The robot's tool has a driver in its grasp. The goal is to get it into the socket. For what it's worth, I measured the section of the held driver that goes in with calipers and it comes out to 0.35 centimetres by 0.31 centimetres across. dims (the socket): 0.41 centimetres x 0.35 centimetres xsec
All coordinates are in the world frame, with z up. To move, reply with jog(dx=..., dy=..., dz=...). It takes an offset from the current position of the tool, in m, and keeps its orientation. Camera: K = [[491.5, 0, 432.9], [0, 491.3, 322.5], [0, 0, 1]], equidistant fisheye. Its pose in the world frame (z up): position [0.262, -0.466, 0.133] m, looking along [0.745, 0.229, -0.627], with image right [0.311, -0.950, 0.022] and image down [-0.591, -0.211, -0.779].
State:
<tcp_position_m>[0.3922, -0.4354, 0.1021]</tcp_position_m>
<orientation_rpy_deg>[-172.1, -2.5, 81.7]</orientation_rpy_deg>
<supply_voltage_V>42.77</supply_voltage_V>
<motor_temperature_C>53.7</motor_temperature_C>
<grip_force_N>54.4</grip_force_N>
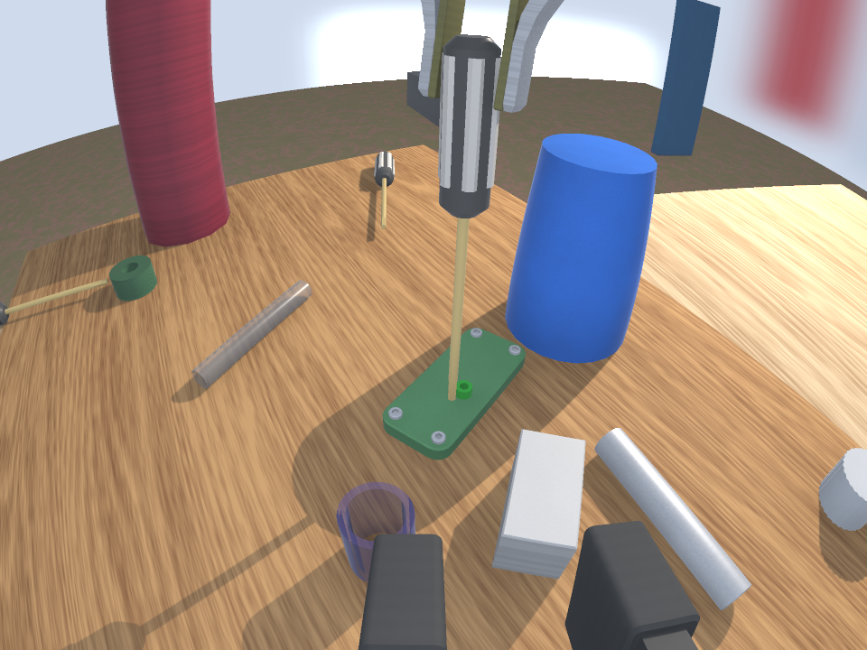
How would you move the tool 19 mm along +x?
jog(dx=0.0190, dy=0.0000, dz=0.0000)
